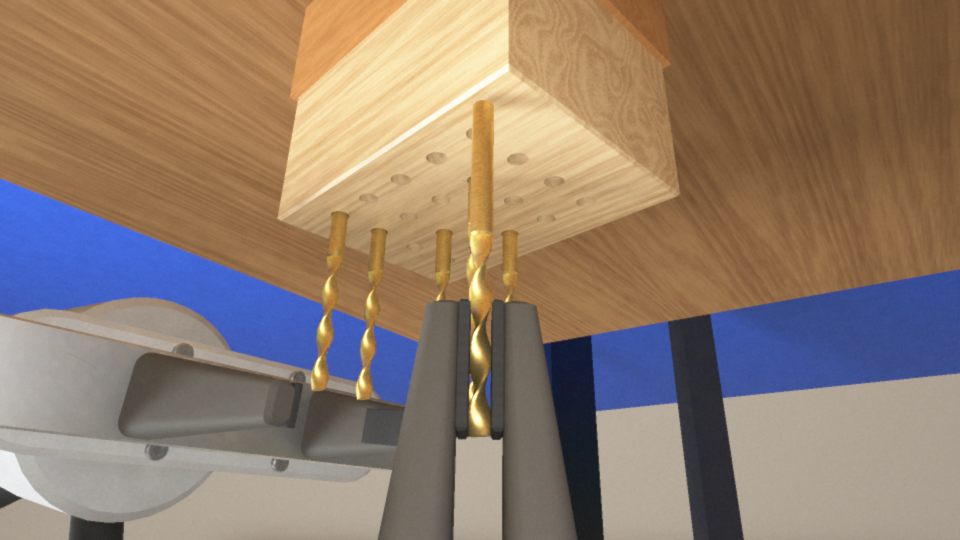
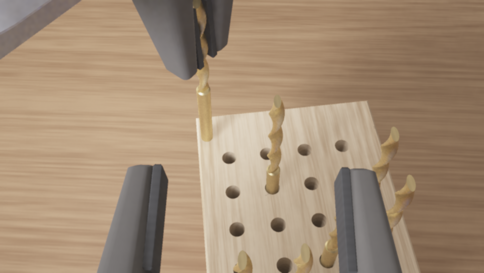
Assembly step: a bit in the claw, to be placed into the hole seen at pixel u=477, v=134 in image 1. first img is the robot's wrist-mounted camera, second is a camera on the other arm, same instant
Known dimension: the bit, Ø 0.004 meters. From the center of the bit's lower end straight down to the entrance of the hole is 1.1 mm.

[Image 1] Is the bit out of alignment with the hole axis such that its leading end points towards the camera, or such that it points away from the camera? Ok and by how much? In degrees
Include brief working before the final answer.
If it were straight, the bit would be seen about 51° from end-on
It's seen about 54° from end-on
Its back end leans 54 - 51 = 3° away from the camera, so its leading end points towards the camera
=> 3 degrees towards
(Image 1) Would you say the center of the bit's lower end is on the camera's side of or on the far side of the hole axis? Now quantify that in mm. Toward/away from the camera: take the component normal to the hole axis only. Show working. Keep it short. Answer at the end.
Image 1: leading end at (483, 105), hole at (477, 134)
Image 2: leading end at (207, 137), hole at (229, 157)
Let g be the gap along the axis, d the offset away from image 1's camera, and s the offset to the right in image 1
s ≈ 1.0 mm
In image 1 it looks -5.2 mm out along the axis: 0.8 g + 0.6 d = -5.2
In image 2 it looks 7.4 mm out along the axis: 0.51 g - 0.6 d + 0.61 s = 7.4
Solving: g = 1.2 mm, d = -10.3 mm
=> 10.3 mm to the camera's side
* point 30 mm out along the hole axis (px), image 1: (474, 270)
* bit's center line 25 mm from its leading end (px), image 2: (203, 92)
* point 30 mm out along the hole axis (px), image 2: (224, 101)
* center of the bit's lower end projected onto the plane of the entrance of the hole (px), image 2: (207, 139)
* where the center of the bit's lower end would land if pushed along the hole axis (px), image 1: (483, 100)
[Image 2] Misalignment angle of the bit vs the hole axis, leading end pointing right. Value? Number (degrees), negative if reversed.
-2
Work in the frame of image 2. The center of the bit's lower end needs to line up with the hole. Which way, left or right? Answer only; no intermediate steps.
right
